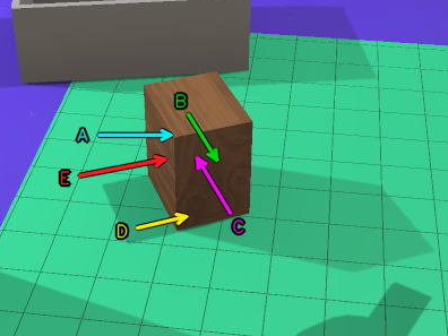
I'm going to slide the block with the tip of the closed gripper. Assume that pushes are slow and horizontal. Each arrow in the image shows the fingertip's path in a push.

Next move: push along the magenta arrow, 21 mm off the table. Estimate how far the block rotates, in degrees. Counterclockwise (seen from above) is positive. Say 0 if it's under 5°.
0
